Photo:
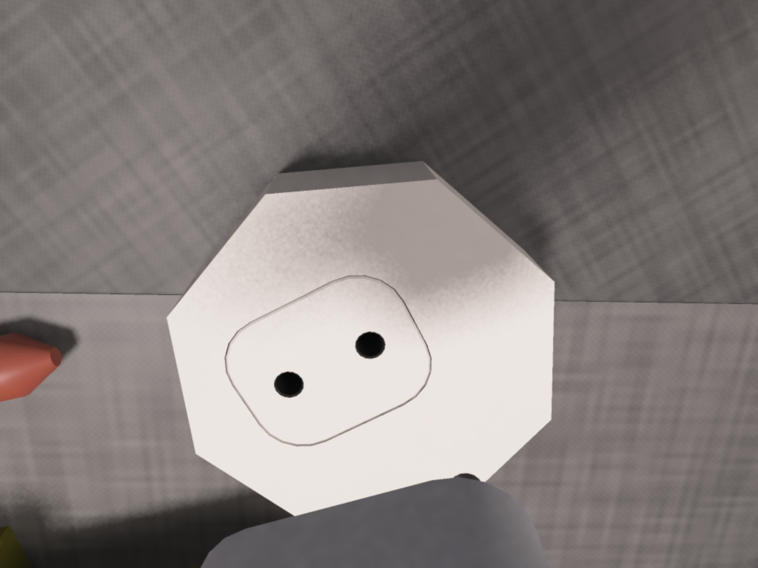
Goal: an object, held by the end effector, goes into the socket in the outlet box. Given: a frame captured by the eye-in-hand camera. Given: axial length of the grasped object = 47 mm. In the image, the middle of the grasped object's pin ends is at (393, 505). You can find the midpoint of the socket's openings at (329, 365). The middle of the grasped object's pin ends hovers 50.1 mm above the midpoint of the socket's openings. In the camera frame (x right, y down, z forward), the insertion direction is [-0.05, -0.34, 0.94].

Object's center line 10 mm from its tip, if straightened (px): (400, 565)
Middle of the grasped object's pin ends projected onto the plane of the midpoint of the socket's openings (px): (374, 338)

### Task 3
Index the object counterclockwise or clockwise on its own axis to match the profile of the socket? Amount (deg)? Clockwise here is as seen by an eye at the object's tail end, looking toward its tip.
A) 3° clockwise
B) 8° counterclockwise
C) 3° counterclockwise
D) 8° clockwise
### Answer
B

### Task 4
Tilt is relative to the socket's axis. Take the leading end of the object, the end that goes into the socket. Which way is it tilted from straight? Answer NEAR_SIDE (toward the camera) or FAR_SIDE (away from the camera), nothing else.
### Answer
FAR_SIDE

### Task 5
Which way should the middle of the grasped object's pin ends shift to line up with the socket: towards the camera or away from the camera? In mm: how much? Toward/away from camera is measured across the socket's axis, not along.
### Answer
Away, 5.6 mm

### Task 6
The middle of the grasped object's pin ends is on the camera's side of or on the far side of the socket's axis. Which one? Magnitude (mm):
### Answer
Camera's side, 5.6 mm

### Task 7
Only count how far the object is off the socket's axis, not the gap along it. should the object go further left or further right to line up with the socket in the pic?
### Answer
further left

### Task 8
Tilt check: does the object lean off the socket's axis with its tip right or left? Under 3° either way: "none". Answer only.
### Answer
Right

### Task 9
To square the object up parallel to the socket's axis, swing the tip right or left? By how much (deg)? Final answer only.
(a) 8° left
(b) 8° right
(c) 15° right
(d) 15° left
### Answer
a

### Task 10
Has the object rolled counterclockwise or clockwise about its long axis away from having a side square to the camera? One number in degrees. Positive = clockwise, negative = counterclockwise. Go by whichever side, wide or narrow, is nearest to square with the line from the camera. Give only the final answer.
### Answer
-23
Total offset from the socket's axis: 10.9 mm
